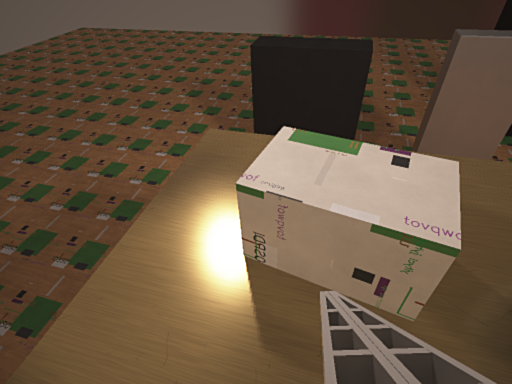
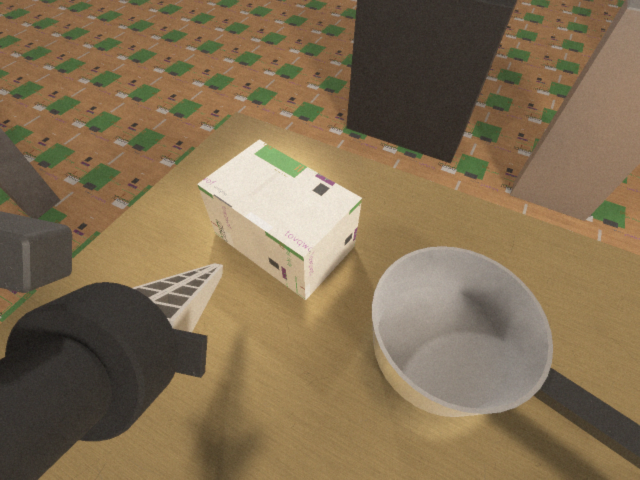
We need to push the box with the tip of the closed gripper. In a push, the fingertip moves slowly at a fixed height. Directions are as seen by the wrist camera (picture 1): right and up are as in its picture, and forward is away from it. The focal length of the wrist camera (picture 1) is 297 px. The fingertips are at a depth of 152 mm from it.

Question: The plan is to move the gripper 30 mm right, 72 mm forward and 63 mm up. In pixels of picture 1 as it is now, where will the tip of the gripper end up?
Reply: (344, 182)

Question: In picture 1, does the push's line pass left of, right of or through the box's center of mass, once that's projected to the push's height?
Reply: Through it

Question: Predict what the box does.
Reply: It slides along with almost no turn.

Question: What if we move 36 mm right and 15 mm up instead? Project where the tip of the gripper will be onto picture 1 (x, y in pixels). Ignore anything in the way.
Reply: (397, 271)

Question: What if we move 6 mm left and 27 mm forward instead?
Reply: (306, 283)
